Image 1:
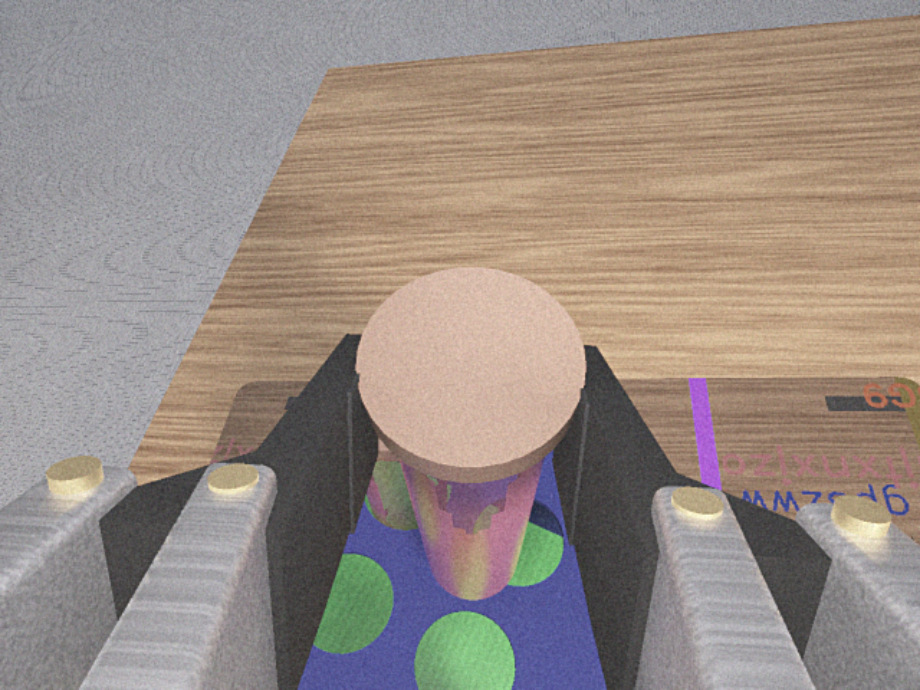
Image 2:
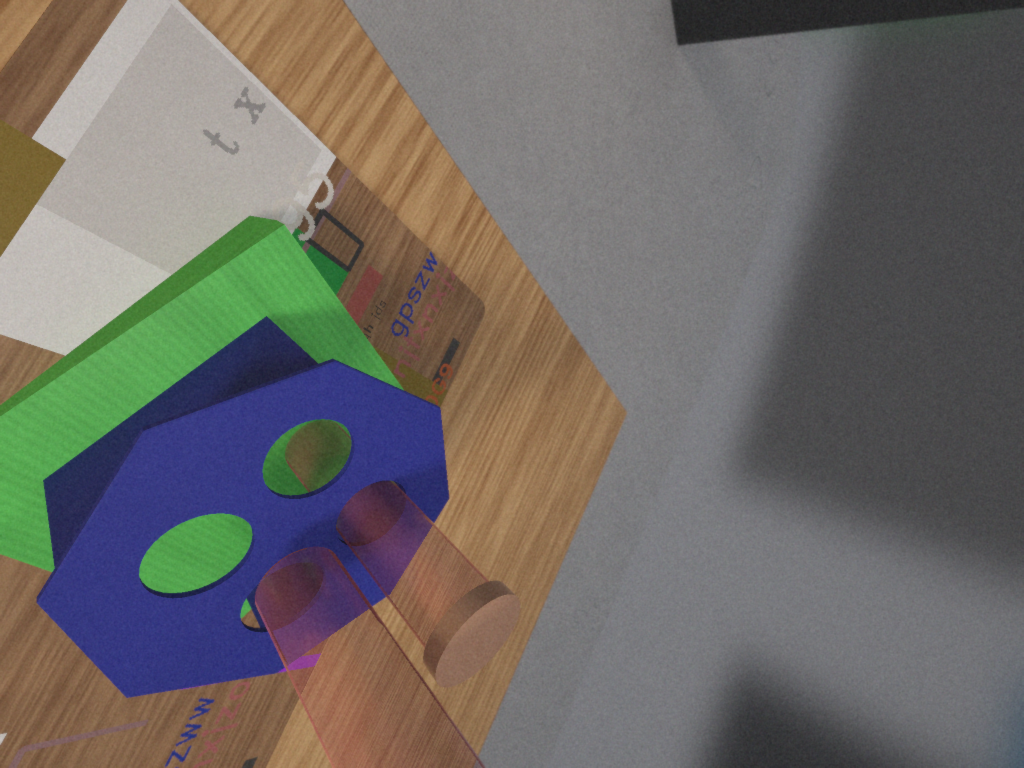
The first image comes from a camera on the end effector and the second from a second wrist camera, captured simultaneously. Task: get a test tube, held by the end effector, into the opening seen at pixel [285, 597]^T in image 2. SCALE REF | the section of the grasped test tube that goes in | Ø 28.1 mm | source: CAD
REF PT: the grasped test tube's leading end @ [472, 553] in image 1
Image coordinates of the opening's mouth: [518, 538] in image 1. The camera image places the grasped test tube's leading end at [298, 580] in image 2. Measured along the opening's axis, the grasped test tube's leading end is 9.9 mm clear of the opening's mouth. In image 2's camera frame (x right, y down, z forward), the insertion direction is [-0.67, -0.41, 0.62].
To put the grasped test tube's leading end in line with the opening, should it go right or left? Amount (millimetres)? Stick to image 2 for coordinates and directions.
6 mm left
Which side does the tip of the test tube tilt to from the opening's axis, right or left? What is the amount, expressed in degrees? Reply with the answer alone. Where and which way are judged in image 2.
0.3° right
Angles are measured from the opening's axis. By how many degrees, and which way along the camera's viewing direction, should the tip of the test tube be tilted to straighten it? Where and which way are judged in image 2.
3.0° toward the camera
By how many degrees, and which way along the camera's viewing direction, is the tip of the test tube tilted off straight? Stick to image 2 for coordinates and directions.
3.0° away from the camera
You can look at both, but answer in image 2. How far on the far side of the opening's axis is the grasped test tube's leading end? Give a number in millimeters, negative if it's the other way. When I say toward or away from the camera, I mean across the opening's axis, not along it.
-16
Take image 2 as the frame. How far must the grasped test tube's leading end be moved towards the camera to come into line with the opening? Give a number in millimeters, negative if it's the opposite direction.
-16
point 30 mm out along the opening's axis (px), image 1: [527, 508]
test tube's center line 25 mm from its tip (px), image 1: [472, 532]
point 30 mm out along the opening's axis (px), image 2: [320, 659]
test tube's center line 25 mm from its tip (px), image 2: [328, 631]
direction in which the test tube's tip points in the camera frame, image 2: [-0.66, -0.37, 0.65]
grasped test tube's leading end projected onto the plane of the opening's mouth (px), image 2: [287, 561]
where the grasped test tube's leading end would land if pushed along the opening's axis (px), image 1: [472, 561]
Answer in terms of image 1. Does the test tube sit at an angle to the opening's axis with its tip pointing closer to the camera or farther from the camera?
farther
